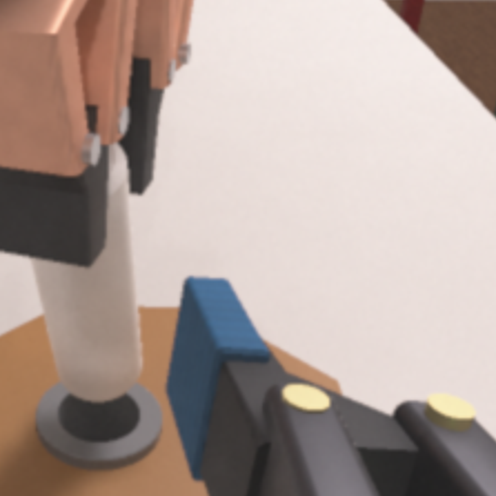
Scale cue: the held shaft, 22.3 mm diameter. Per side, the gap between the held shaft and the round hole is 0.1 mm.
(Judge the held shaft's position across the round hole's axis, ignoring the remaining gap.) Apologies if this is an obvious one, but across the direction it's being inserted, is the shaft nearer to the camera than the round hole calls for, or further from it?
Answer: further

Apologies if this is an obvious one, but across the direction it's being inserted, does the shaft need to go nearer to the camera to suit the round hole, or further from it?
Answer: nearer

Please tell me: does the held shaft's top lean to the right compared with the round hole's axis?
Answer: no

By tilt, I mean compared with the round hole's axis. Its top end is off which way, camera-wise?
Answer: Toward the camera.

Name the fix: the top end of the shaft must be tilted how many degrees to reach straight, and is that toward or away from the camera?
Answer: 20 degrees away from the camera
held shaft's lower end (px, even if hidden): (99, 367)
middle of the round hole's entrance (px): (98, 412)
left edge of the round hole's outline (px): (57, 411)
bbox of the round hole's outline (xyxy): [57, 385, 140, 442]
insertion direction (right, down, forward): [0.01, 0.85, 0.53]
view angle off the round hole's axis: 48°
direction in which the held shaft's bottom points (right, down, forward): [0.12, 0.62, 0.78]
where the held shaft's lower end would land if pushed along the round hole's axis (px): (99, 408)
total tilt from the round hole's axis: 20°
